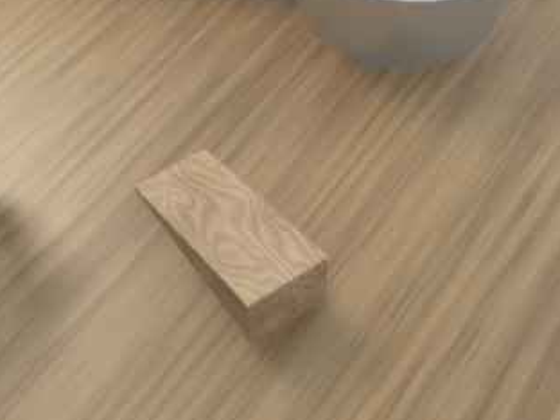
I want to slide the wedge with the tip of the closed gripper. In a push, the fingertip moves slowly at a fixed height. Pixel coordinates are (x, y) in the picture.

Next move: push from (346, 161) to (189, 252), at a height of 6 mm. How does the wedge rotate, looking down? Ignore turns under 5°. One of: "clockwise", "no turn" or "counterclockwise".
counterclockwise
